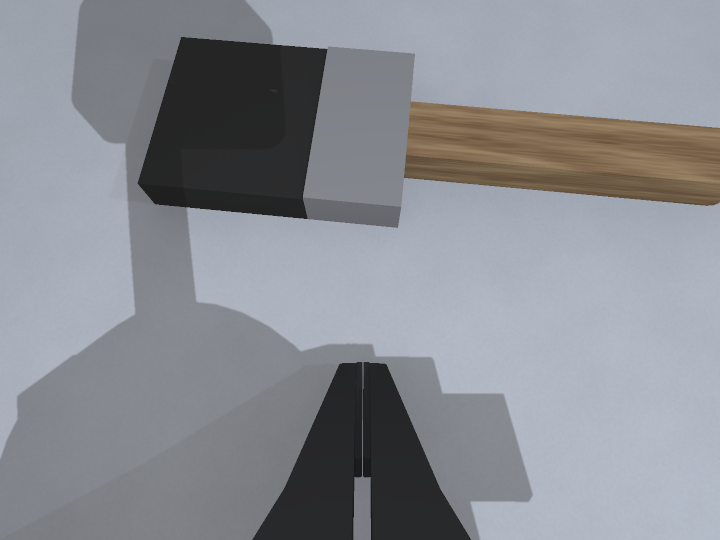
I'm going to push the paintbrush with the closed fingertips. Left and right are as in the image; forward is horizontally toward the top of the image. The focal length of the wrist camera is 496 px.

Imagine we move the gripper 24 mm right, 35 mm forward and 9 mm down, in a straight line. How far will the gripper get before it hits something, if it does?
About 16 mm
